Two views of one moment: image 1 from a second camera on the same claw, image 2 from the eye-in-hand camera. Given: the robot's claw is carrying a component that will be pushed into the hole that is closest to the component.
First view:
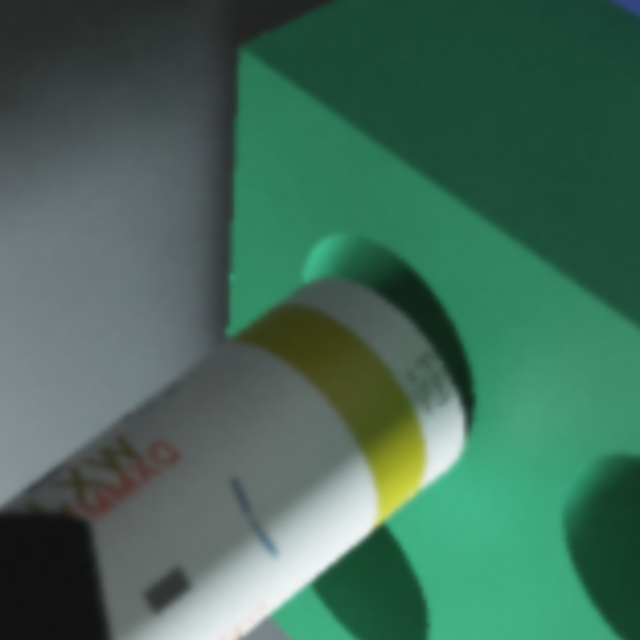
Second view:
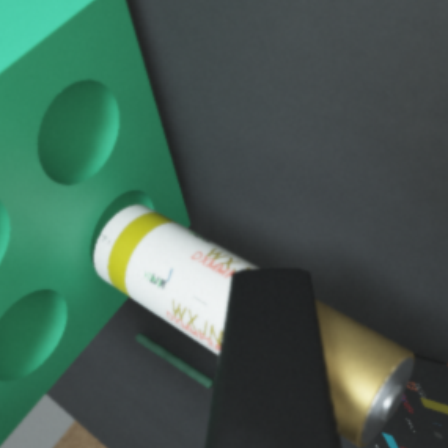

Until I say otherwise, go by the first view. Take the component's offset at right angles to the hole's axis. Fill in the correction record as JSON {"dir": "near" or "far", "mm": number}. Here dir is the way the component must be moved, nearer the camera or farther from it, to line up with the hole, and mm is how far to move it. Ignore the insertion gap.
{"dir": "far", "mm": 1.1}

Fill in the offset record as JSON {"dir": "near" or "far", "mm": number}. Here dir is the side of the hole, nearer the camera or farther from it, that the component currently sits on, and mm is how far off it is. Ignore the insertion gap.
{"dir": "near", "mm": 1.1}

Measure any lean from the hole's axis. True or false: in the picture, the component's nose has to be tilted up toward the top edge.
False

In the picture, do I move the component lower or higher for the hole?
Move it higher in the picture.
